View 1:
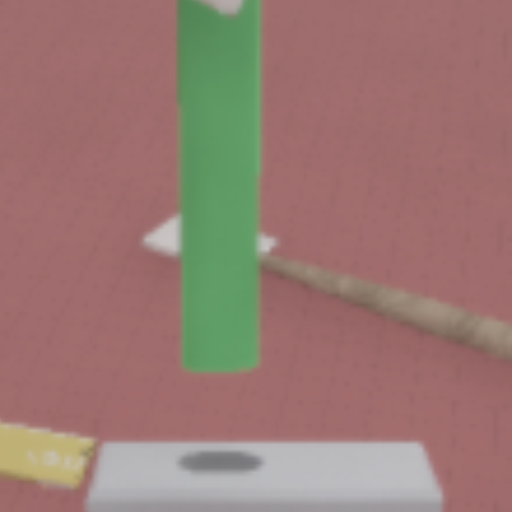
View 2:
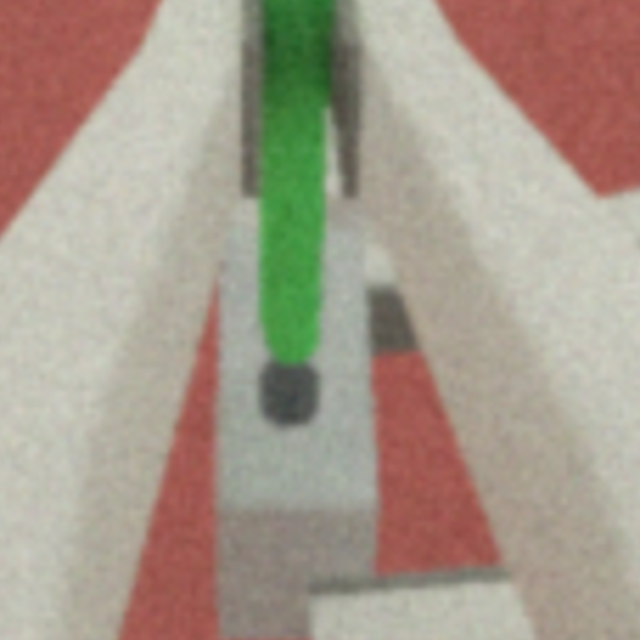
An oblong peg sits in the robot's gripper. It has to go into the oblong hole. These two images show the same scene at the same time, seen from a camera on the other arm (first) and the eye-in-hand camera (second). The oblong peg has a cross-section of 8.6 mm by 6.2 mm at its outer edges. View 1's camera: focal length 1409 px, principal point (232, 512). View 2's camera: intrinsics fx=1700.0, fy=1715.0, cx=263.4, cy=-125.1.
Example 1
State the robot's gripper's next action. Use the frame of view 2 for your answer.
Turn the oblong peg 14.5 degrees clockwise, as seen from its back end. Then push it straight in.

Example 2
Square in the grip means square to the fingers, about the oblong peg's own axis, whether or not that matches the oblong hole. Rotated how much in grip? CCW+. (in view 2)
+14.5°

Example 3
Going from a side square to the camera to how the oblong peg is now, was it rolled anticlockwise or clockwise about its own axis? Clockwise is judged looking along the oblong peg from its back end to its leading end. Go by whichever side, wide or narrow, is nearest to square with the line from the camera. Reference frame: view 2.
Anticlockwise
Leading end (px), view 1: (220, 364)
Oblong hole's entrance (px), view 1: (220, 462)
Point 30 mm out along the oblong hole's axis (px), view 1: (219, 197)
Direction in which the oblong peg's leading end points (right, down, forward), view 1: [0.00, 0.93, 0.36]
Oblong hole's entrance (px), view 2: (289, 390)
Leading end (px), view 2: (289, 330)
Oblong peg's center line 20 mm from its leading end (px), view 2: (292, 213)
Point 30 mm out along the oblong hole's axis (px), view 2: (292, 223)
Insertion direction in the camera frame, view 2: [0.00, 0.77, 0.64]
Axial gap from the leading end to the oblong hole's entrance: 11.5 mm
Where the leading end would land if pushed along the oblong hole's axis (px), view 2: (288, 390)
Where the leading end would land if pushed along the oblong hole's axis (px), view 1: (220, 461)
